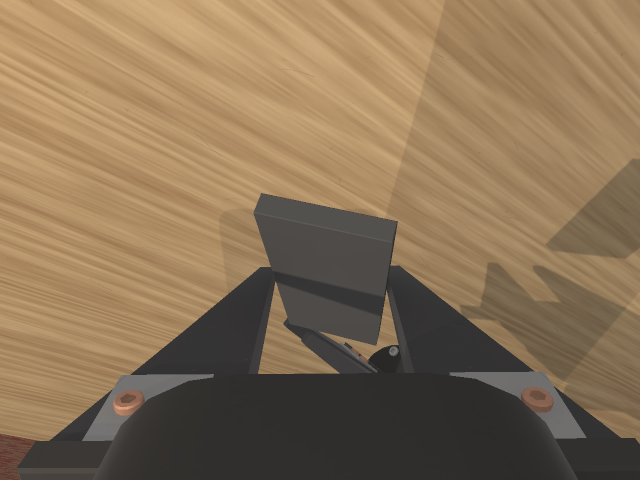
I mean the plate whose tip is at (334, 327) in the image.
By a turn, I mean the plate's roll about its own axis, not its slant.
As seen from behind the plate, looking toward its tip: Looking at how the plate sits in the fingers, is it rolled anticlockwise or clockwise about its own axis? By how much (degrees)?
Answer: clockwise, 15.8°
